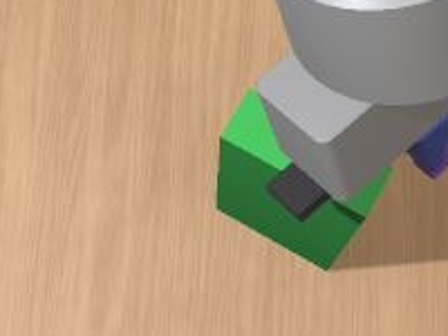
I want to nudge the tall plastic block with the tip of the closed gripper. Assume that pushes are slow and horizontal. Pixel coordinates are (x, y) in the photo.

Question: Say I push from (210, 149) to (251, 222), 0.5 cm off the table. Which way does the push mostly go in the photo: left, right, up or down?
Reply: down

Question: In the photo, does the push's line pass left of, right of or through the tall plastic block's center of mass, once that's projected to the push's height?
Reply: Left of it

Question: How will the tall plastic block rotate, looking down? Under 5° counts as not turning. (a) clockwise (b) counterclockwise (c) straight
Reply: b
